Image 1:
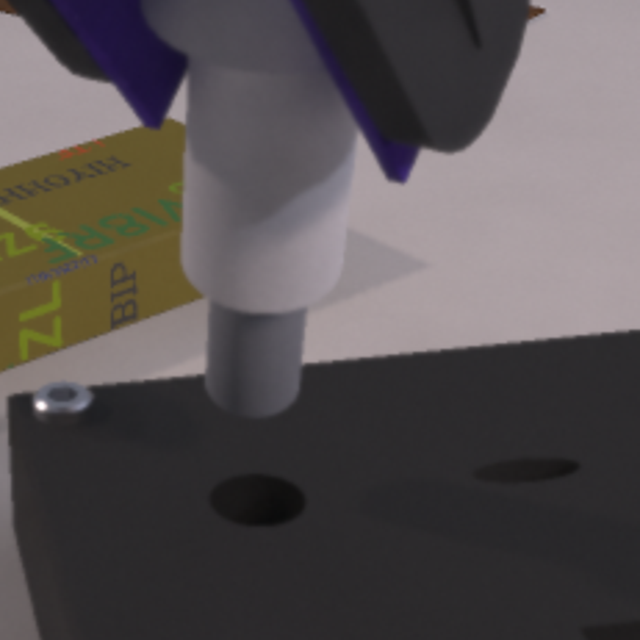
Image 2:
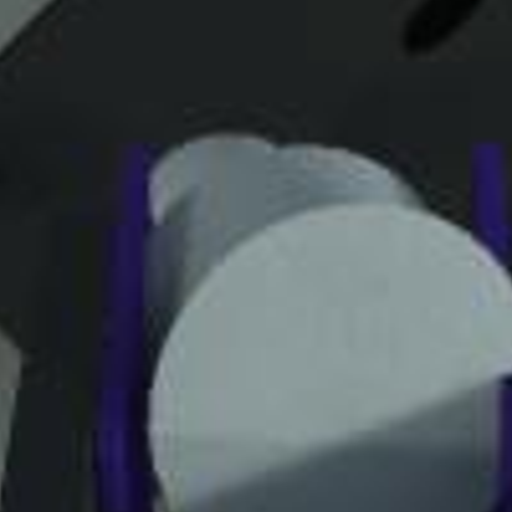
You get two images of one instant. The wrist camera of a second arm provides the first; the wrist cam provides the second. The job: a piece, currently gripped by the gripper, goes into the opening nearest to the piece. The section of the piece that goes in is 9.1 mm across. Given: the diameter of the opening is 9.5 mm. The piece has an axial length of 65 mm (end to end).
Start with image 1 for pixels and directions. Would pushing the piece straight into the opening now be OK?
Not yet. Tilt the piece's tail end 2 degrees left and 16 degrees to the far side, pivoting on its tip. Shift the piece 1 mm right and 4 mm to the near side. Then push it straight in.
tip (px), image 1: [251, 385]
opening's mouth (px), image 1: [257, 499]
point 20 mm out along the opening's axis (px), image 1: [261, 319]
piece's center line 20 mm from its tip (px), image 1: [263, 231]
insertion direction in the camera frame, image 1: [0.04, 0.89, 0.45]
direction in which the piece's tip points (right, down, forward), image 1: [0.04, 0.73, 0.69]
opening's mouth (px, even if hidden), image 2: [235, 225]
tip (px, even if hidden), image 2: [201, 188]
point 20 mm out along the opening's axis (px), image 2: [226, 217]
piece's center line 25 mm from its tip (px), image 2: [243, 250]
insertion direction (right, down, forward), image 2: [0.00, 0.18, 0.98]
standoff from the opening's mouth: 11 mm
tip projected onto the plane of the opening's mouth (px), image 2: [207, 194]
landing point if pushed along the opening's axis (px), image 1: [249, 479]
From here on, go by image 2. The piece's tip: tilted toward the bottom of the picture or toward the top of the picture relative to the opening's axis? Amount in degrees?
13 degrees up
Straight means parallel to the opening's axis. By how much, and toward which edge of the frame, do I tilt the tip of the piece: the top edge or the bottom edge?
13° toward the bottom edge
